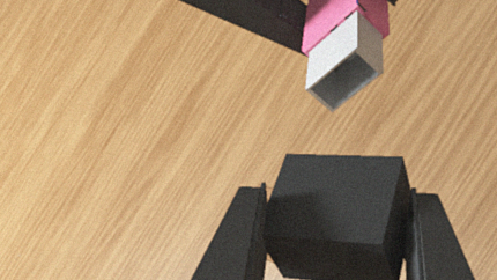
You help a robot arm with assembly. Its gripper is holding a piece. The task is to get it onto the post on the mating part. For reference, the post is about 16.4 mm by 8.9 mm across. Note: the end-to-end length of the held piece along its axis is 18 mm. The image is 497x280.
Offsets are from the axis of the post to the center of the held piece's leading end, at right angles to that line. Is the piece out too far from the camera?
No

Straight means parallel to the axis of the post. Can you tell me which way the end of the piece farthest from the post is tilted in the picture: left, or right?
Left

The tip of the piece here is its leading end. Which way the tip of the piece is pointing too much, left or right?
It points too much to the right.

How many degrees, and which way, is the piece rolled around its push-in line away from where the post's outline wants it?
30.9° clockwise.

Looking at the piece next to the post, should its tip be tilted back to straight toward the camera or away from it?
Its tip should be tilted back away from the camera.

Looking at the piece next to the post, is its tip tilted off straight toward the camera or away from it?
Its tip is tilted off toward the camera.

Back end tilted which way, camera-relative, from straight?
Away from the camera.

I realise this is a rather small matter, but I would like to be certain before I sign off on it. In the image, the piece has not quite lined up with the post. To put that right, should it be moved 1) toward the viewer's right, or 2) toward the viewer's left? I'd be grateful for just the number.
2

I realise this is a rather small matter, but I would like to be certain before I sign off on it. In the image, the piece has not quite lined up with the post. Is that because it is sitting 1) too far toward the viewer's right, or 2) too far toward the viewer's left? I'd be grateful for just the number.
1

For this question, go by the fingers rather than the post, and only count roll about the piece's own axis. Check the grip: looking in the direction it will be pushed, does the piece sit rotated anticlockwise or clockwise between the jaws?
It sits rotated anticlockwise between the jaws.

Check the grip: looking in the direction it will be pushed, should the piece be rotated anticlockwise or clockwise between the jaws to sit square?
It should be rotated clockwise between the jaws.

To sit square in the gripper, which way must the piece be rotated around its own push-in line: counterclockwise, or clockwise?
It must be rotated clockwise, by 15.8 degrees.
